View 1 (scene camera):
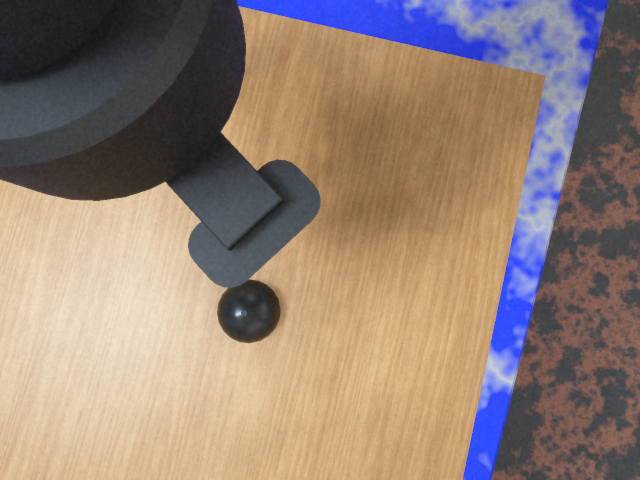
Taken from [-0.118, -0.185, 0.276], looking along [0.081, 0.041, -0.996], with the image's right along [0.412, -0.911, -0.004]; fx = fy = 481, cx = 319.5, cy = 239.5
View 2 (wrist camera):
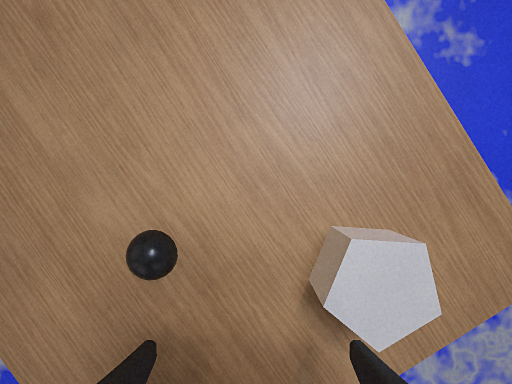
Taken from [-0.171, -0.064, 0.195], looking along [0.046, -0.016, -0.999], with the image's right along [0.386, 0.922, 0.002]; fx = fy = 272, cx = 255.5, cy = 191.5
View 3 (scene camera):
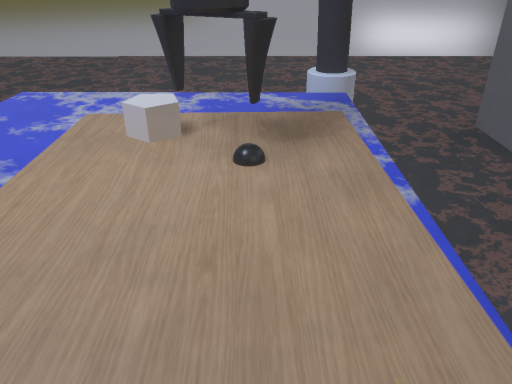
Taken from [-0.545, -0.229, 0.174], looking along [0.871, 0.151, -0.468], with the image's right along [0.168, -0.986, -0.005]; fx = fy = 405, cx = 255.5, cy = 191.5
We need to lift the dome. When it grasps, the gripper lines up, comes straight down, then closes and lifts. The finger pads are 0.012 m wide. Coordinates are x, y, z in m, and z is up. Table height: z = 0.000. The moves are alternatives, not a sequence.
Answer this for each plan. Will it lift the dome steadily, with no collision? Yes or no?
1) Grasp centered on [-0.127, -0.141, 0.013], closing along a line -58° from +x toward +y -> No
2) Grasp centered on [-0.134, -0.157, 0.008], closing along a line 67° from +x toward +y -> No
